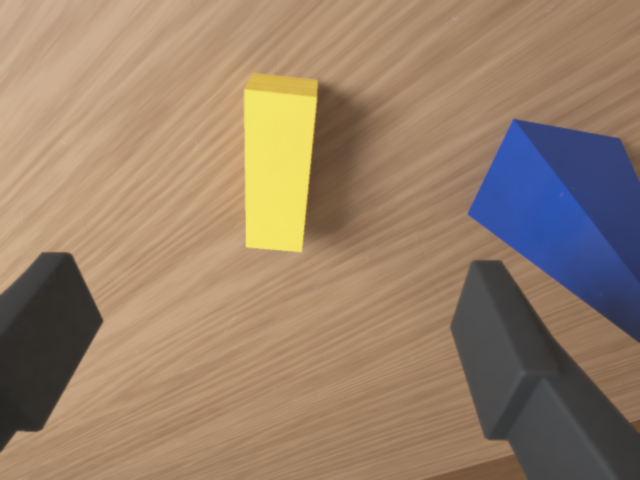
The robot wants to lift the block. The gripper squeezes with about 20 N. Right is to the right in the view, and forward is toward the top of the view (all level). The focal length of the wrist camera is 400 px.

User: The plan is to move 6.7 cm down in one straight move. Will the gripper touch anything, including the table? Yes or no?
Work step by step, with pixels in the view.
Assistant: Path of the gripper's tip: (274, 292) to (293, 157)
Height above the table: 8.7 cm to 1.9 cm
Nothing is in the way.
Answer: No
